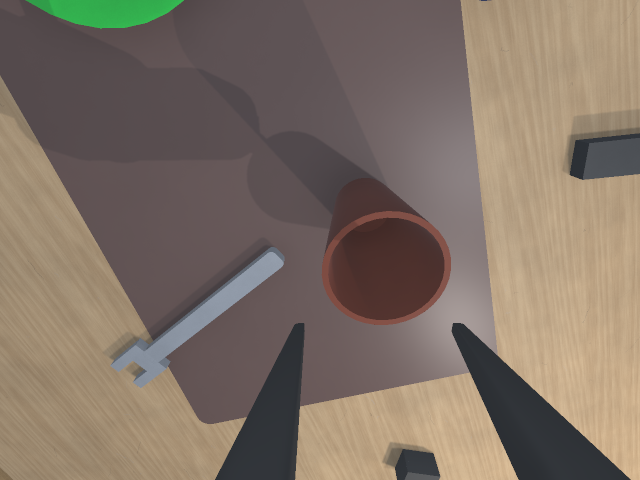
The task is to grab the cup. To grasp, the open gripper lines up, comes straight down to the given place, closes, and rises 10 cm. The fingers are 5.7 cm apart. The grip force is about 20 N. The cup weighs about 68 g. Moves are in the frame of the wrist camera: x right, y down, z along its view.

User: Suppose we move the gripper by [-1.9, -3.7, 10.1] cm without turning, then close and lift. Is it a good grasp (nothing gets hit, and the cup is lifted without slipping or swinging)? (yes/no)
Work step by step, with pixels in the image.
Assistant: Open fingertips: [283, 236] and [368, 235]
Their height above the table: 6.0 cm
Way in: clear.
The fingers overlap it by 5.1 cm from their tips.
Width at the pads: 0.8 cm
Once gripped, the pads press on it head-on.
Weight: about 68 g
Center of mass: [372, 231], 3.0 cm horizontally from the middle of where it's gripped
The pads can hold that.
Answer: yes

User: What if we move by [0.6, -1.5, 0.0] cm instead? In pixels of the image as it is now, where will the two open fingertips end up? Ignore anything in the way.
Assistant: [321, 288] and [468, 287]

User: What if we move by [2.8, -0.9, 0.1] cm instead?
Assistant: [375, 304] and [522, 303]

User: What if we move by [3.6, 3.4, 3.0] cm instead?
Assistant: [384, 384] and [505, 384]

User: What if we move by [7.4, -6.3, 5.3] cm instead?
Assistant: [445, 186] and [552, 186]
